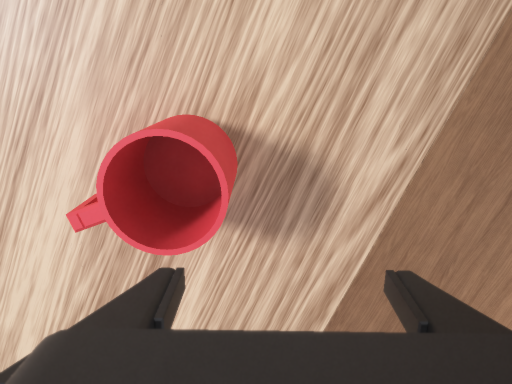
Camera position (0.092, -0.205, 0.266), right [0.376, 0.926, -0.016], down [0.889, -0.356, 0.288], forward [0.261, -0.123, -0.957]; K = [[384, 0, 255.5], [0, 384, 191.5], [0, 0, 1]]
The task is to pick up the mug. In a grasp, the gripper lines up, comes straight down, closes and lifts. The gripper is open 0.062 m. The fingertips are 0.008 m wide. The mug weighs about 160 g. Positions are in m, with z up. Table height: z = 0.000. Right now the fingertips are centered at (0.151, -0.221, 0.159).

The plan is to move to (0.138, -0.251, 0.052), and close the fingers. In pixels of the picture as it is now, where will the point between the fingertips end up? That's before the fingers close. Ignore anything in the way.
(218, 183)

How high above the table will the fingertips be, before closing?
0.052 m

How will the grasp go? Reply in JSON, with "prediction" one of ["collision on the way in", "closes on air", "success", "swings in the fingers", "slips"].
{"prediction": "success"}
